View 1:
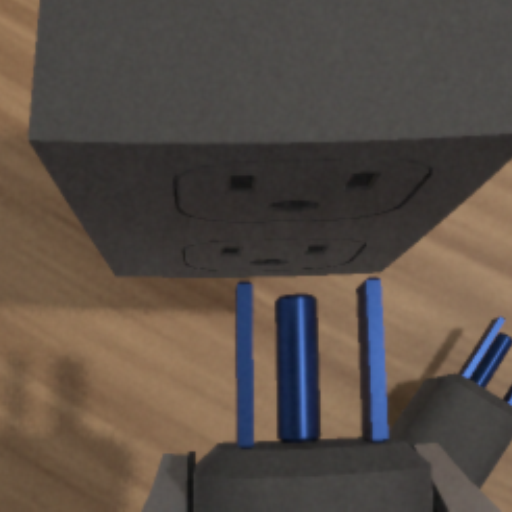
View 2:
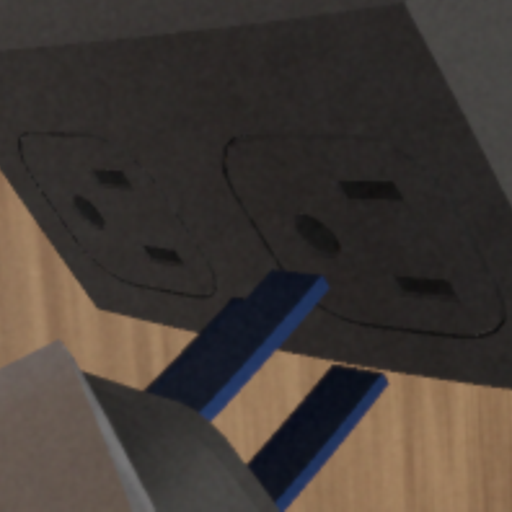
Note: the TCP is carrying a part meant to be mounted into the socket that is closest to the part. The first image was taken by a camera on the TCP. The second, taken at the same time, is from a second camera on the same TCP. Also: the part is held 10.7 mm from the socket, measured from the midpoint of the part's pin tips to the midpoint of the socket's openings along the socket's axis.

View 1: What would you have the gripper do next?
It's lined up and straight, so guide it straight in.
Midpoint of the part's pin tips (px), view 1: [301, 289]
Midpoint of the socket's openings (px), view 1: [297, 195]
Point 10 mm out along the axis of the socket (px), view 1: [300, 283]
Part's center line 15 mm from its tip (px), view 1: [304, 426]
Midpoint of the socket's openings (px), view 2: [357, 239]
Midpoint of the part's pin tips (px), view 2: [293, 318]
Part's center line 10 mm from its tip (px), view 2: [224, 396]
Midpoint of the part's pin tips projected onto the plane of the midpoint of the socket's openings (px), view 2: [359, 240]
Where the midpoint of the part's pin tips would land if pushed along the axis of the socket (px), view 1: [298, 194]
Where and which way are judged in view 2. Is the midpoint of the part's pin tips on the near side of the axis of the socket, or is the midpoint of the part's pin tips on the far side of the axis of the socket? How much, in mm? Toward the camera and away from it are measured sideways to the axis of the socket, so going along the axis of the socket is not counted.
0.2 mm to the near side
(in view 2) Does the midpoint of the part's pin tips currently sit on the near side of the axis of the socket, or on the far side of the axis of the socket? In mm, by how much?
0.2 mm to the near side
